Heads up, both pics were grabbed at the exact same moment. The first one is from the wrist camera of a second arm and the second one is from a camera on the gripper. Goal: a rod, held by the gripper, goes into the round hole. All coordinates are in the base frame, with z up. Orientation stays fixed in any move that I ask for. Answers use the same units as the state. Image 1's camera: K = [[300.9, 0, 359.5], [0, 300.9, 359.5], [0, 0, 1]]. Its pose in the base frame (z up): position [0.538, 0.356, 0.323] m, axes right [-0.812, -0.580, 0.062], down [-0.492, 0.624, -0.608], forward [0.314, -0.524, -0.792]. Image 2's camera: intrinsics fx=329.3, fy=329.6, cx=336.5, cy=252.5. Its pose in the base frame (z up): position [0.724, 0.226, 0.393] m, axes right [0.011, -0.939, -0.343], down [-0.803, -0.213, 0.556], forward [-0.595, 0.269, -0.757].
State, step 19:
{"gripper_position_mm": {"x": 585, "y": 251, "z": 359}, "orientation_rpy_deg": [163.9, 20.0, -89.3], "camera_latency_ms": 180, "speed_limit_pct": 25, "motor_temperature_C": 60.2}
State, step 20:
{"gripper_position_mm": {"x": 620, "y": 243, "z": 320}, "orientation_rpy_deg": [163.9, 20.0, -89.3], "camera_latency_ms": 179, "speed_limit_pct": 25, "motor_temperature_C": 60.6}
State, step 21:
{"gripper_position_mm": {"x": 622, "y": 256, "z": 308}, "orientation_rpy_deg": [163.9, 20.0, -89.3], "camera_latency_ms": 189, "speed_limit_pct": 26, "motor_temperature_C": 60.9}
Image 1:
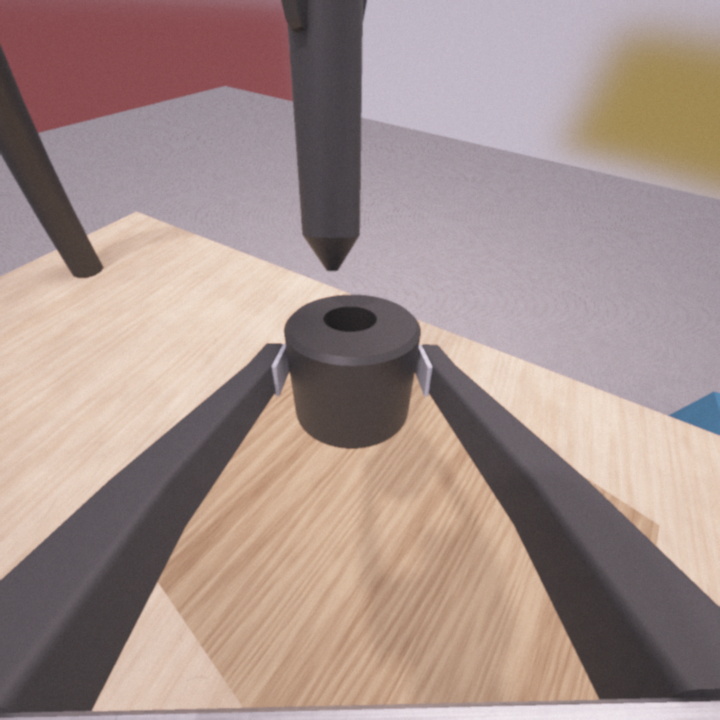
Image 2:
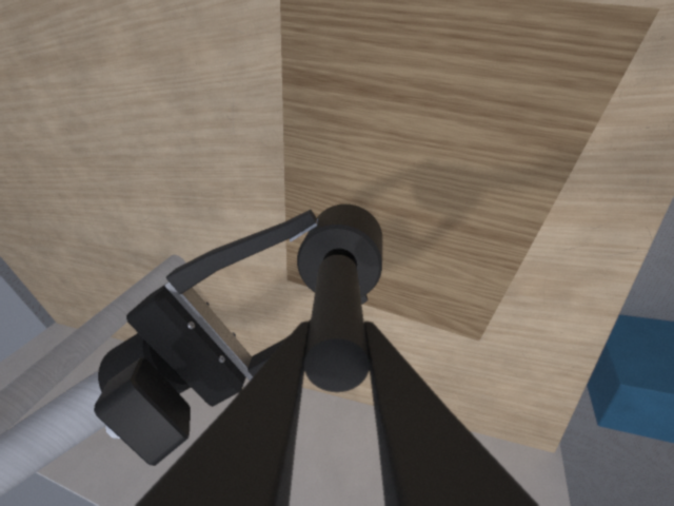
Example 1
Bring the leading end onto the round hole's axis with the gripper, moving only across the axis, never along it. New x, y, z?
{"x": 613, "y": 256, "z": 310}
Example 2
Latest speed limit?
26%
